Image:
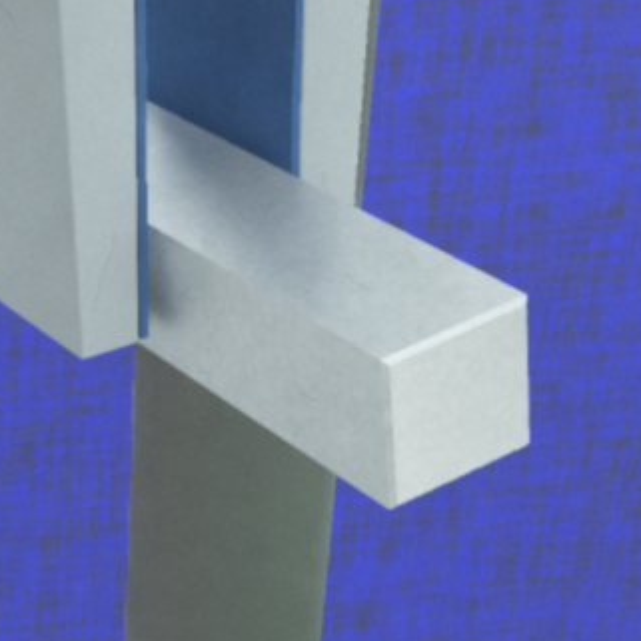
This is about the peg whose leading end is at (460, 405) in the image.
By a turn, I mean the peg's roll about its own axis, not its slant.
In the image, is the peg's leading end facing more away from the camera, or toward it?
Toward
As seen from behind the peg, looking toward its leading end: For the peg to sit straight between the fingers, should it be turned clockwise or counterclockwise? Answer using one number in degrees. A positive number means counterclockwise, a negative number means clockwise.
6.3
